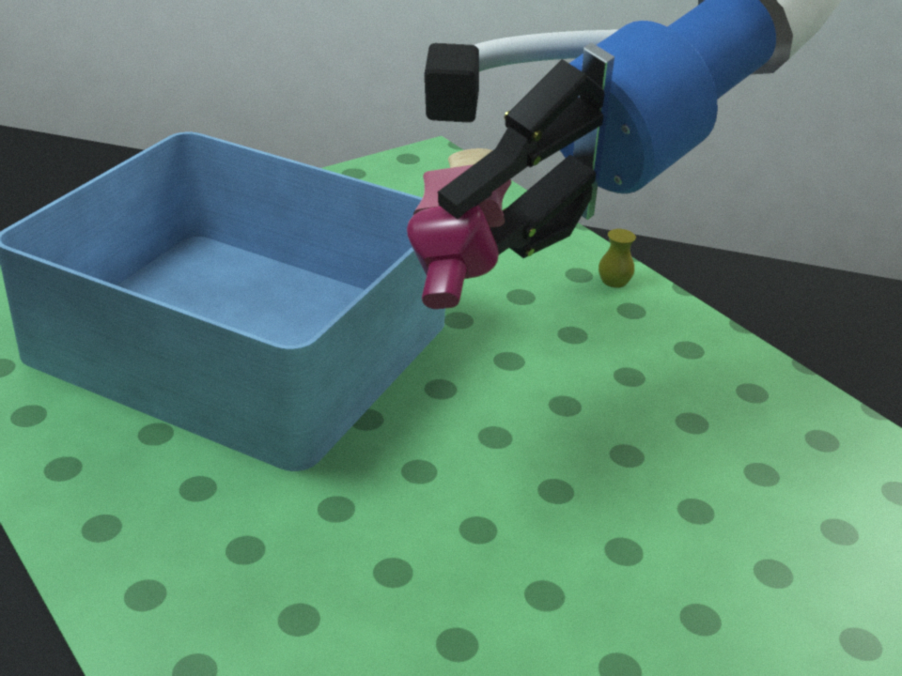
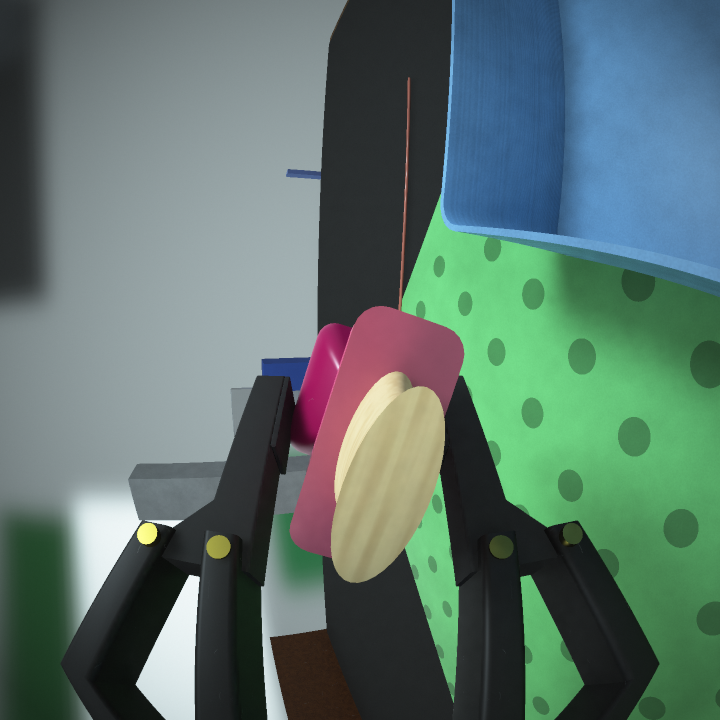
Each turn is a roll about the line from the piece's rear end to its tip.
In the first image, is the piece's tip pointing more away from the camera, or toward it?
Toward
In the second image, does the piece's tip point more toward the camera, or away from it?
Away
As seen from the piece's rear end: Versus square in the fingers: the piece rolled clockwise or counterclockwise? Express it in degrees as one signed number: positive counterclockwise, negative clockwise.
-18
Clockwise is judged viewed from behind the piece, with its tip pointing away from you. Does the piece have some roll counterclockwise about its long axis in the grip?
No
